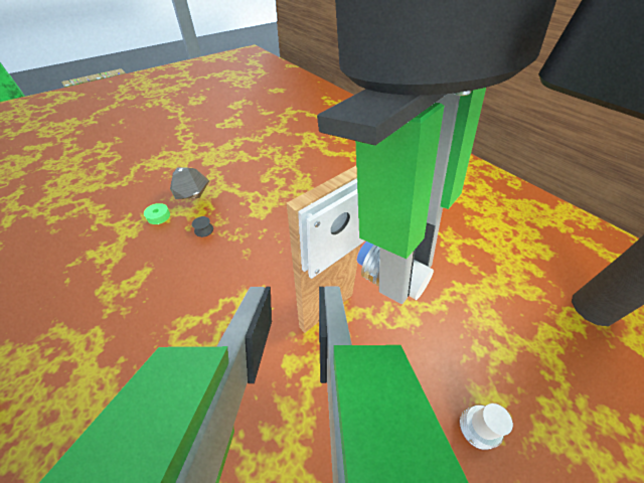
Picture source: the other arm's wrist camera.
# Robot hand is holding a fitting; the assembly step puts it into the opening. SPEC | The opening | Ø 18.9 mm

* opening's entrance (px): [340, 223]
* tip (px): [364, 251]
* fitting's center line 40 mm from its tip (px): [418, 281]
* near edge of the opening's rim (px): [335, 219]
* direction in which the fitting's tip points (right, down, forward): [-0.76, -0.45, 0.47]
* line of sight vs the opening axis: 61°
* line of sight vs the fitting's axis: 70°
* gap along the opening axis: 24.3 mm
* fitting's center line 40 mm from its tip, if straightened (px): [411, 290]
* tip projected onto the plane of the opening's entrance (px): [340, 231]

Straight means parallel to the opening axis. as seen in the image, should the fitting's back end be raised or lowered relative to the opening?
it should be lowered.

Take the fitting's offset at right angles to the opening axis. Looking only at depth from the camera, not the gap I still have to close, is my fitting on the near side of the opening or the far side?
It's on the far side.

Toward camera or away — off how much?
6.5 mm away from the camera.

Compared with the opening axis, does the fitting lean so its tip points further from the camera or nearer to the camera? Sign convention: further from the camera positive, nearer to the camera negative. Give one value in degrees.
-2
